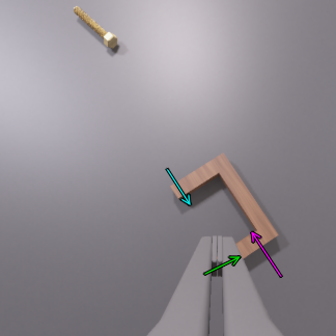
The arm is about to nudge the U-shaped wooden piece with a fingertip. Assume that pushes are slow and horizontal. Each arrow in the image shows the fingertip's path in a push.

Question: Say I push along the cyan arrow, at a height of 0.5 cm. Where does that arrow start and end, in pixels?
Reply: From [167, 169] to [189, 204]

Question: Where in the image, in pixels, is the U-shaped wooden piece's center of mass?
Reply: [230, 206]

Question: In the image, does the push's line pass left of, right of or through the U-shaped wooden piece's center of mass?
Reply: Left of it

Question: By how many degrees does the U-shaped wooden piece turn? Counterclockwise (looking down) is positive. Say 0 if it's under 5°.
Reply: 19
